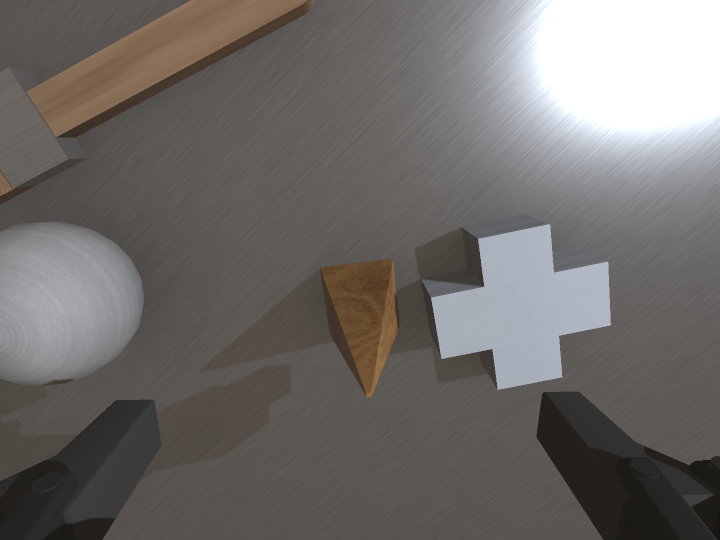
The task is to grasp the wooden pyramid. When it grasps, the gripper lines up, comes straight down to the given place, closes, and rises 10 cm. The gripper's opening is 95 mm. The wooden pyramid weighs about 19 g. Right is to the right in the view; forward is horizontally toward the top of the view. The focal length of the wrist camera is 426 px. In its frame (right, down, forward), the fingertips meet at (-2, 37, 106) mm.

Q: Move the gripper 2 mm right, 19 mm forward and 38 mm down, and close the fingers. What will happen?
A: The fingers miss it, and close on air.

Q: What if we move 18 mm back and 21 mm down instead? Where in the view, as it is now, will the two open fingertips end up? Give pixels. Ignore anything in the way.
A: (195, 429) and (502, 422)

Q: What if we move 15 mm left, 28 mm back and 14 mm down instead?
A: (139, 476) and (458, 468)

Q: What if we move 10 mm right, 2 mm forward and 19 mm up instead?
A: (168, 473) and (627, 462)

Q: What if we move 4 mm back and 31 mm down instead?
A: (201, 373) and (496, 368)

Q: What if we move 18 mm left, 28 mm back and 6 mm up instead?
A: (87, 538) and (465, 528)

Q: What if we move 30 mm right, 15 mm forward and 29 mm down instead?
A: (291, 320) and (599, 316)
